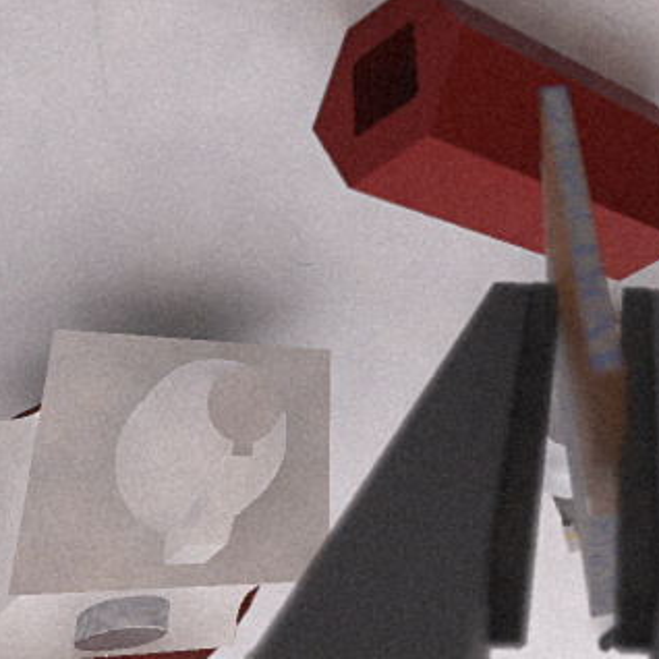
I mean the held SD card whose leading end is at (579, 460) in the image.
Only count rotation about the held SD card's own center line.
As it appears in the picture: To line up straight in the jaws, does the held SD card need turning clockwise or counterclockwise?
clockwise

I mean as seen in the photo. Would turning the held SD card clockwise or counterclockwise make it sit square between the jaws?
clockwise

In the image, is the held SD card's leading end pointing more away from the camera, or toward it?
away

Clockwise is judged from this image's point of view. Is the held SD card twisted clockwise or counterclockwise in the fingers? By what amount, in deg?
12 degrees counterclockwise
